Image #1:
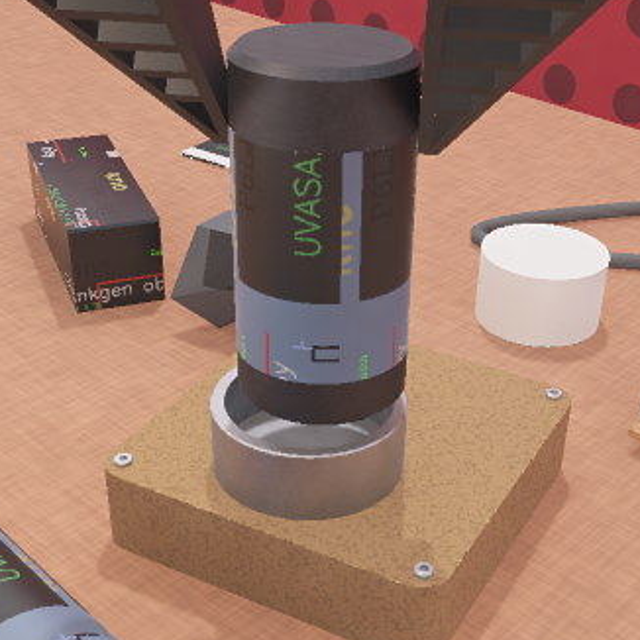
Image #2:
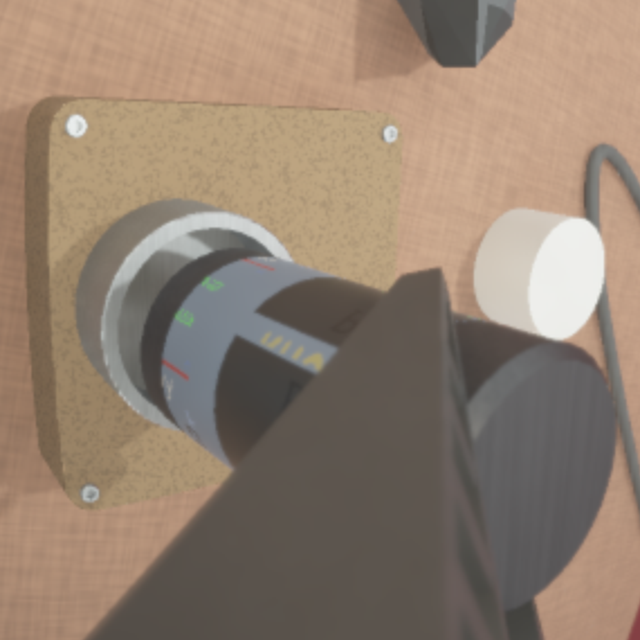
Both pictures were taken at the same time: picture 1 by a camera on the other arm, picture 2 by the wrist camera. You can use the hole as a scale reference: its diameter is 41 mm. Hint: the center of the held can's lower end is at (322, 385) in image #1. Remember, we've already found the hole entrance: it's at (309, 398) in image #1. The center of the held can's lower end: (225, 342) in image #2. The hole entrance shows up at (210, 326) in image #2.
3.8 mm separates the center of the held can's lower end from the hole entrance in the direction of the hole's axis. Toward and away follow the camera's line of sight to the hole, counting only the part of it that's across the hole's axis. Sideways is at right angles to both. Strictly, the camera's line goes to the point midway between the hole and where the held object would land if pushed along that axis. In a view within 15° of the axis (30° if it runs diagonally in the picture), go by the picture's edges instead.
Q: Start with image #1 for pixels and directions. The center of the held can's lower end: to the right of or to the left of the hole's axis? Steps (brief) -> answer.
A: Leading end at (322, 385), hole at (309, 398)
Gap along the axis ≈ 3.8 mm
Pushed straight in, it lands at (321, 398)
Its miss has a component of 12.6 px to the right
Scale that way ≈ 4.16 px/mm
Offset = 12.6 / 4.16 = 3.0 mm
=> right
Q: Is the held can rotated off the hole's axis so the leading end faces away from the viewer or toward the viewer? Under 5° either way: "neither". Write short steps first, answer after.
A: If it were straight, the held can would be seen about 58° from end-on
It's seen about 60° from end-on
Its tail end leans 60 - 58 = 2° away from the viewer, so its leading end points toward the viewer
=> neither
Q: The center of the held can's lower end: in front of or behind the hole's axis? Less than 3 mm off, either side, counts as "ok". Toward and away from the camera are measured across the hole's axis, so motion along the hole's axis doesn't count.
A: ok
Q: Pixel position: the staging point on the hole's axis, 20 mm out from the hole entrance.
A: (309, 325)
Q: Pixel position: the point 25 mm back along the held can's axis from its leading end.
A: (322, 290)
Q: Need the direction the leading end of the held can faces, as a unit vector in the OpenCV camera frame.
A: [-0.03, 0.84, 0.54]
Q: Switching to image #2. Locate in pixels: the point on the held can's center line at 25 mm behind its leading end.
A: (295, 379)
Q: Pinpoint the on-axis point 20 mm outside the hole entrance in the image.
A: (259, 355)
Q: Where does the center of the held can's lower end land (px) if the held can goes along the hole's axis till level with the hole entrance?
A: (217, 337)
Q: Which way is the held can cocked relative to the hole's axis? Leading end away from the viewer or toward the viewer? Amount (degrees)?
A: 1° toward
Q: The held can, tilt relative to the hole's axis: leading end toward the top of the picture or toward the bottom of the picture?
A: down
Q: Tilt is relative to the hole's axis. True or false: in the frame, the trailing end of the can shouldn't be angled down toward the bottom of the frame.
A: False
